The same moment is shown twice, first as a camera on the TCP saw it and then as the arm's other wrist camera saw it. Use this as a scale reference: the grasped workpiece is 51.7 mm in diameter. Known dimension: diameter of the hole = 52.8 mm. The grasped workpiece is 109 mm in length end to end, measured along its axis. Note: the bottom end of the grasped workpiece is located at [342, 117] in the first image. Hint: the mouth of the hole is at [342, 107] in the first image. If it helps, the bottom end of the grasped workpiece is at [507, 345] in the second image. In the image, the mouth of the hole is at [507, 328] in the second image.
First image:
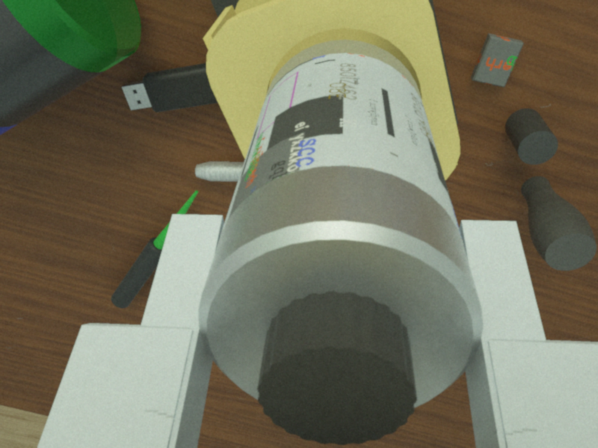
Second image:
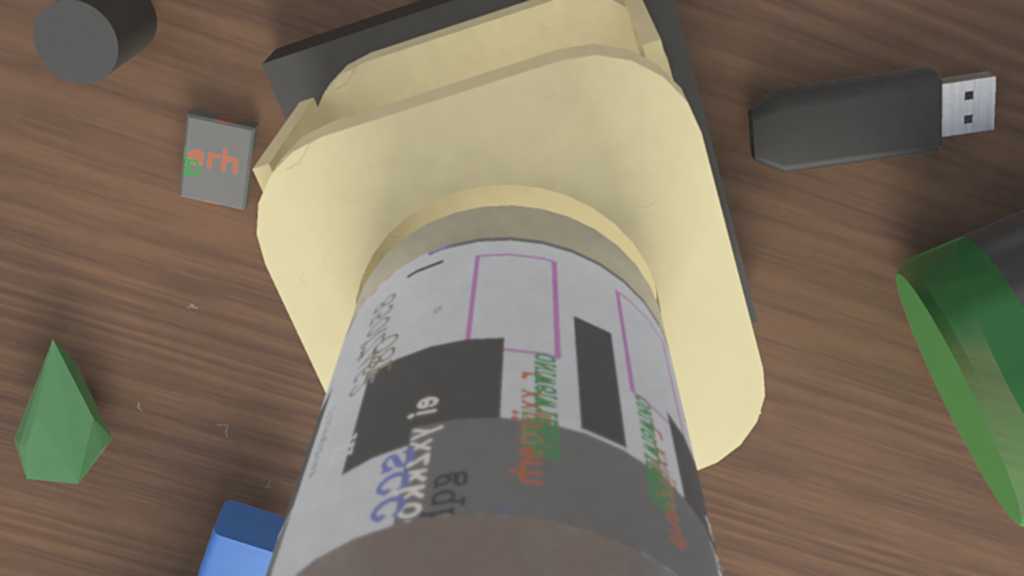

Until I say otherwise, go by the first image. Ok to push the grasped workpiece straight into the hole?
Yes. It's lined up and straight, so push it straight in.
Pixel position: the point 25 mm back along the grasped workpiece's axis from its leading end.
[341, 153]
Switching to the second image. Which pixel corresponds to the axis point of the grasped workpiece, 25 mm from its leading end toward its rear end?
[503, 429]
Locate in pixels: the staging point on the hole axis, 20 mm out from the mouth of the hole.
[504, 389]
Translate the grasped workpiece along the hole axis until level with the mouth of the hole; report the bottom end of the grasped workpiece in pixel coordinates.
[508, 326]
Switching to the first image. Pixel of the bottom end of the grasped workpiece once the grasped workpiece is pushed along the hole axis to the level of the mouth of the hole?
[342, 109]
